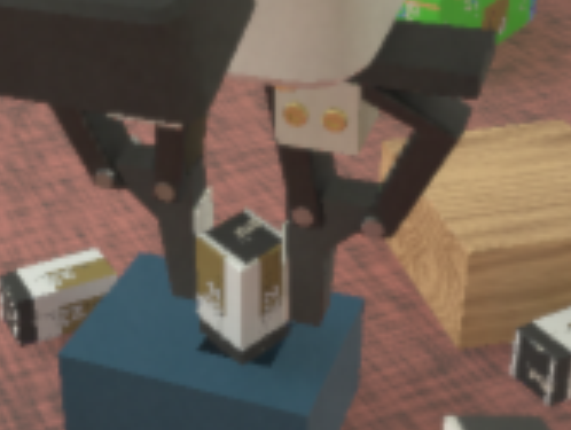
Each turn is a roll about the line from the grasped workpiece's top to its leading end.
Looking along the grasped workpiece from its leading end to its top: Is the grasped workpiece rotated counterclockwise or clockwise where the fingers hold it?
Counterclockwise

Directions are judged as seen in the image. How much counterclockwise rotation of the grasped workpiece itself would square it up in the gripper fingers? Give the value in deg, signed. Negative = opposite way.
29

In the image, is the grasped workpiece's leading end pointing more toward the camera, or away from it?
Away
